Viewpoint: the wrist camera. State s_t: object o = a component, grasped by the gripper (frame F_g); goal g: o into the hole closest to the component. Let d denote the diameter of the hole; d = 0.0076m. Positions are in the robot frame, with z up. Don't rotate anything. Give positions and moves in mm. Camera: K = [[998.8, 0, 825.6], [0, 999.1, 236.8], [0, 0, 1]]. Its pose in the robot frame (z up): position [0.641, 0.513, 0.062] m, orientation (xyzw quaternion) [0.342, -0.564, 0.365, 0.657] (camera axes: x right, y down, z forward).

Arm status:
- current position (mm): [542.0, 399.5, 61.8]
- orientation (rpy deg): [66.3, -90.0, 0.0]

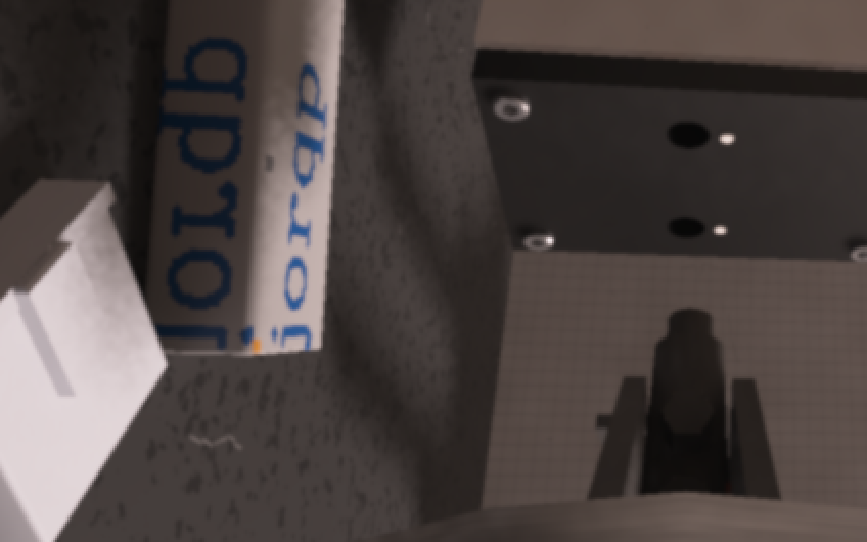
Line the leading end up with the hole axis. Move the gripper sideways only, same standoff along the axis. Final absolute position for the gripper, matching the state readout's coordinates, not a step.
[542.0, 399.5, 60.2]

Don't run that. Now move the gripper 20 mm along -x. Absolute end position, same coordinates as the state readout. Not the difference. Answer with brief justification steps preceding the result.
Now at [542.0, 399.5, 61.8]
Move by [-20.0, 0.0, 0.0]
x: 542.0 - 20.0 = 522.0
y: 399.5 + 0.0 = 399.5
z: 61.8 + 0.0 = 61.8
Final answer: [522.0, 399.5, 61.8]
